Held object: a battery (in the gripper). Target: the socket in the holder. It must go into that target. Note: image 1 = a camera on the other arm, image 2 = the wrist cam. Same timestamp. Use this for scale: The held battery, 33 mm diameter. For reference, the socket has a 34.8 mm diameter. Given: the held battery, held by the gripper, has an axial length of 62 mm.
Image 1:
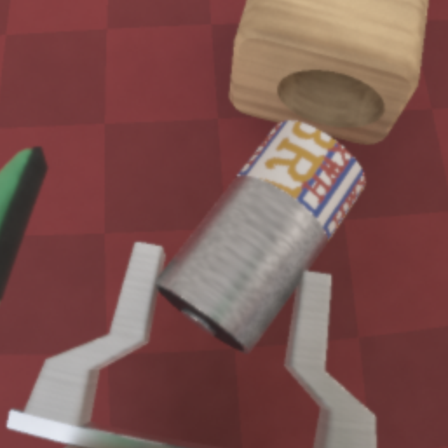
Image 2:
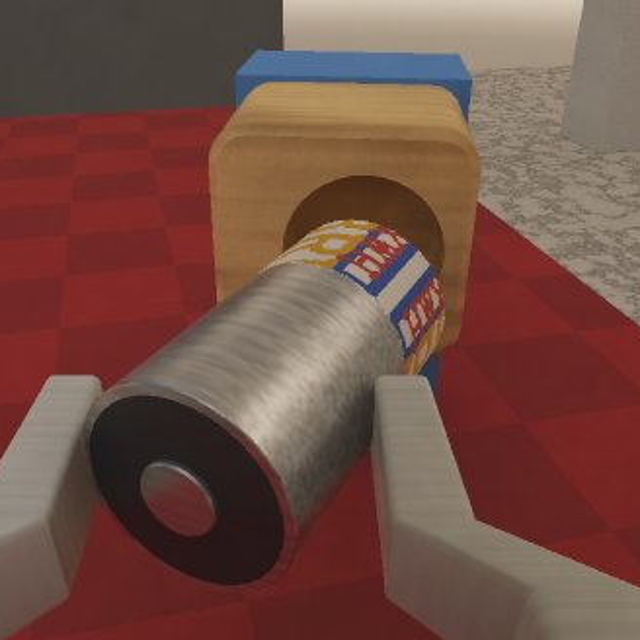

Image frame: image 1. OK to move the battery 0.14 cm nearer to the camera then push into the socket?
No. Swing the battery's back end 21 degrees to the right, pivoting on its tip. Then make that move, and slide it straight in.
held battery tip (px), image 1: (319, 157)
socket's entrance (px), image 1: (330, 100)
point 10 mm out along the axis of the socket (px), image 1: (324, 128)
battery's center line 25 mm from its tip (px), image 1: (273, 220)
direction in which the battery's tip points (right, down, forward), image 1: [0.58, -0.72, 0.38]
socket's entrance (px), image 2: (362, 254)
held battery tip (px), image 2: (362, 301)
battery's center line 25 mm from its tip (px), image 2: (304, 362)
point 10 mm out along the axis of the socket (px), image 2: (361, 274)
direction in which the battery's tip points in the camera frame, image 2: [0.44, -0.45, 0.77]
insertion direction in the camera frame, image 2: [0.09, -0.51, 0.86]
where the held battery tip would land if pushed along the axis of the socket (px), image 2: (364, 260)
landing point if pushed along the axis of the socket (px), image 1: (331, 102)
